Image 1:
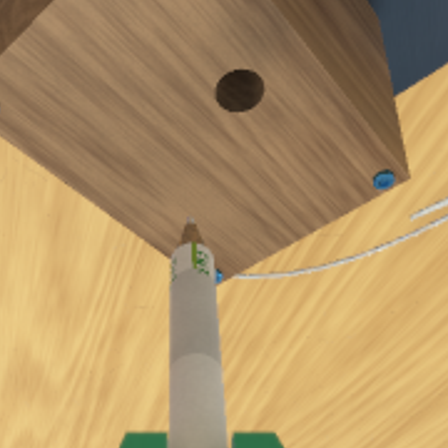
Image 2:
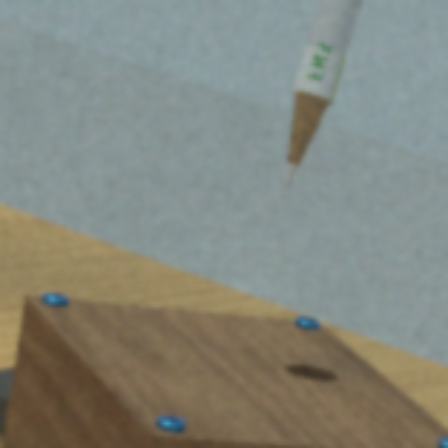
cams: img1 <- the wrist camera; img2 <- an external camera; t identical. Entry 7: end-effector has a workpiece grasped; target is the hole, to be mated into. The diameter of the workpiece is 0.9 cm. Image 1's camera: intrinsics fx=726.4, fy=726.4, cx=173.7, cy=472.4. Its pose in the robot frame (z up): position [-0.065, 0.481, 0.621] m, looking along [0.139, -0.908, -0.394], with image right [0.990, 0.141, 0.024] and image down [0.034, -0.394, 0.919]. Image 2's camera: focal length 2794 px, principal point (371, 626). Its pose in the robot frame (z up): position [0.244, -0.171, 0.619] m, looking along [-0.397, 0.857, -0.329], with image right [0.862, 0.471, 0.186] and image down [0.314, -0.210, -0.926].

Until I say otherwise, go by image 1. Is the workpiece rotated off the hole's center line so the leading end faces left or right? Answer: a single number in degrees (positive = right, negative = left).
-0.9
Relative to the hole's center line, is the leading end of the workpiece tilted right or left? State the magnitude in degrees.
left, 0.9 deg
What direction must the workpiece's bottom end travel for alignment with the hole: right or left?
right
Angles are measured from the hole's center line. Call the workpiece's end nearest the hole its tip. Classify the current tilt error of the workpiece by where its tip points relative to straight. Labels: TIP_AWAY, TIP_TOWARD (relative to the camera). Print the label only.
TIP_AWAY
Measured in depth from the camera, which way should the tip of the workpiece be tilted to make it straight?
Toward the camera
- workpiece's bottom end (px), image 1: (190, 217)
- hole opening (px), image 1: (239, 91)
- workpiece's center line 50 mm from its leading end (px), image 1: (195, 349)
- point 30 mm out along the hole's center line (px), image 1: (247, 185)
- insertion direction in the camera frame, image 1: [-0.02, -0.92, 0.39]
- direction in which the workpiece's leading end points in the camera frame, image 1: [0.00, -0.71, 0.70]
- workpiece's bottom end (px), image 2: (286, 187)
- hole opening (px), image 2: (311, 372)
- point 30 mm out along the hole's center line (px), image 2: (336, 239)
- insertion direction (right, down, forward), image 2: [-0.19, 0.93, 0.33]
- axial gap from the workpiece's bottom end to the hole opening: 38.4 mm
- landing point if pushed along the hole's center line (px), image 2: (255, 357)
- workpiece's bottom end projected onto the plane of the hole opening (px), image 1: (185, 94)
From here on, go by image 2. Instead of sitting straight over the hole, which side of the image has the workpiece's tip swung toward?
Left
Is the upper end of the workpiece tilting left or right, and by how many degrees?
Right, 5.9 degrees
